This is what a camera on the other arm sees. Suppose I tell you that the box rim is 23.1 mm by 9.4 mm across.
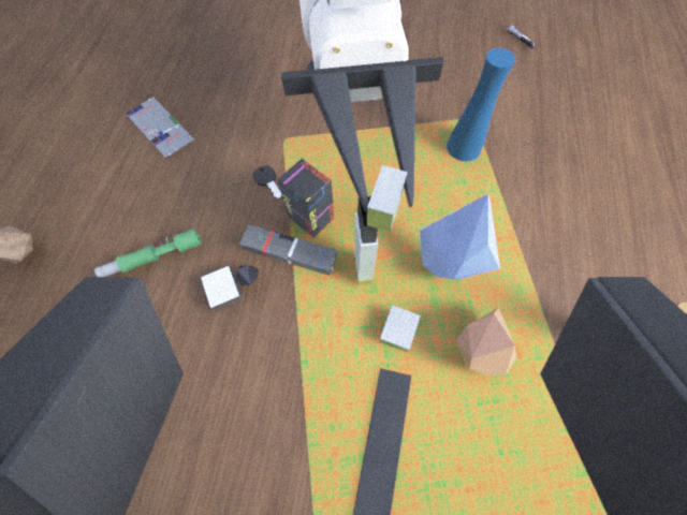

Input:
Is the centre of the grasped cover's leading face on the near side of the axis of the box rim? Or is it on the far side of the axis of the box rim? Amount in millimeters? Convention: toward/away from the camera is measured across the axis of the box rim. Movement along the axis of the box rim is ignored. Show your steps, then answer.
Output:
Lower end at (385, 209), box rim at (367, 212)
Gap along the axis ≈ 3.4 mm
Pushed straight on, it lands at (384, 211)
Its miss has a component of 2.0 px to the far side
Scale that way ≈ 1.36 px/mm
Offset = 2.0 / 1.36 = 1.5 mm
=> far side, 1.5 mm
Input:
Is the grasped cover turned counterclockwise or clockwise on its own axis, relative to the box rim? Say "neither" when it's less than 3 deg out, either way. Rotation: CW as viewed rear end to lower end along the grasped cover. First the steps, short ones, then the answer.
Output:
Across its lower end, its midline runs from (373, 205) to (396, 212)
Matched to the box rim, that would run from (373, 210) to (396, 207)
So it's rolled about 26° clockwise
=> clockwise
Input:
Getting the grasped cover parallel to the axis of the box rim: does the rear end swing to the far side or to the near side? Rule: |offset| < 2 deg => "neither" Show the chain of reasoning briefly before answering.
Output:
If it were straight, the grasped cover would be seen about 32° from end-on
It's seen about 28° from end-on
Its rear end leans 32 - 28 = 4° to the near side, so its lower end points to the far side
=> far side
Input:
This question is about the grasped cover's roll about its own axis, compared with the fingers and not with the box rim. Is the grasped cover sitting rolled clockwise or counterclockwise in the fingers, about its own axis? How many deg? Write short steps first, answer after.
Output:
Across its lower end, its midline runs from (373, 205) to (396, 212)
Square in the fingers, that would run from (373, 210) to (396, 207)
So it's rolled about 26° clockwise
=> clockwise, 26 deg
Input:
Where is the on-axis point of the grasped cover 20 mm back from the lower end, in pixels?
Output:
(387, 192)
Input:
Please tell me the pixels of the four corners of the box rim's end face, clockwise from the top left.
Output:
(357, 197), (372, 195), (378, 227), (363, 228)
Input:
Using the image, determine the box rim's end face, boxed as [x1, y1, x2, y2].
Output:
[357, 195, 378, 228]
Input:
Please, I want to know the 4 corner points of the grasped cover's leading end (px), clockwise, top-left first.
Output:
(380, 187), (402, 193), (390, 232), (366, 225)
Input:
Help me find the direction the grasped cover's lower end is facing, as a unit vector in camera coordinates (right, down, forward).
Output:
[0.03, 0.34, 0.94]
